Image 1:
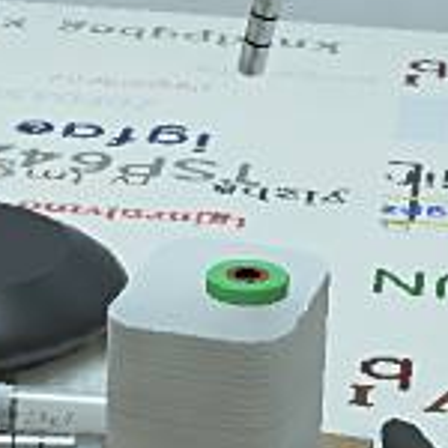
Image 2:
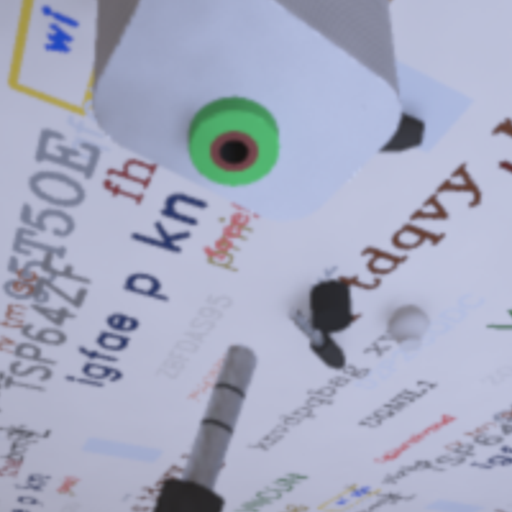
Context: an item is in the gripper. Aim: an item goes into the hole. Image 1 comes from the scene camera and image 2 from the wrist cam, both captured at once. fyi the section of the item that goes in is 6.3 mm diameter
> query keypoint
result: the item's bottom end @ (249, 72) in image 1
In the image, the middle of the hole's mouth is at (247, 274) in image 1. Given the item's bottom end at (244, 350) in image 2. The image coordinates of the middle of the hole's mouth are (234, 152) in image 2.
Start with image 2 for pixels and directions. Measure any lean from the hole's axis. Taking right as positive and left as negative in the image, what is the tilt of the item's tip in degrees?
19°

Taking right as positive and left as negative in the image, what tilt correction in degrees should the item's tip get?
-19°

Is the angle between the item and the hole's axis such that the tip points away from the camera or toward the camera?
Toward
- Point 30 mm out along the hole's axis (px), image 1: (252, 155)
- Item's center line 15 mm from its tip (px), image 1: (263, 18)
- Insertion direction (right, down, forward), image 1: [-0.06, 0.93, 0.37]
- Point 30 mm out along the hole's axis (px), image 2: (236, 268)
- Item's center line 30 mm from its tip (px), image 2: (194, 492)
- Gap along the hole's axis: 0.0500 m
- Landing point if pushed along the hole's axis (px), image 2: (239, 147)
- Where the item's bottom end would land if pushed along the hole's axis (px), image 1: (241, 273)

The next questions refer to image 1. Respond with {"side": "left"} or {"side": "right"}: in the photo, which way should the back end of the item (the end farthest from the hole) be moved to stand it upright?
{"side": "left"}

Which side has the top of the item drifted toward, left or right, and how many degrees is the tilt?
Right, 10°
